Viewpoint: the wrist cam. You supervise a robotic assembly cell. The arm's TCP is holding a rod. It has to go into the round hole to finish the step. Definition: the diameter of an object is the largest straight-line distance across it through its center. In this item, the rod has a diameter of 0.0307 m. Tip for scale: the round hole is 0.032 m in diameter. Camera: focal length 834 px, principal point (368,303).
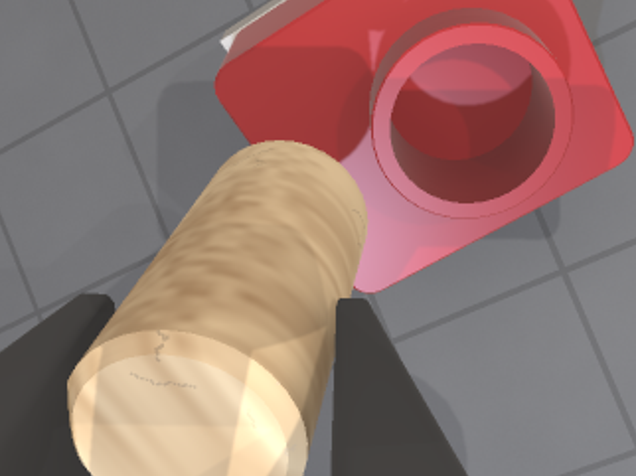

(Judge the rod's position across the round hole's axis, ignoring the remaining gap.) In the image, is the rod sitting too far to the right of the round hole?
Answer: No
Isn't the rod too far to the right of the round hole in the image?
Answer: No
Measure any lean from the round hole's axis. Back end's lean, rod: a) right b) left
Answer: b
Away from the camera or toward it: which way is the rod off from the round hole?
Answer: away
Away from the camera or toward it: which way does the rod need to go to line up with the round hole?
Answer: toward
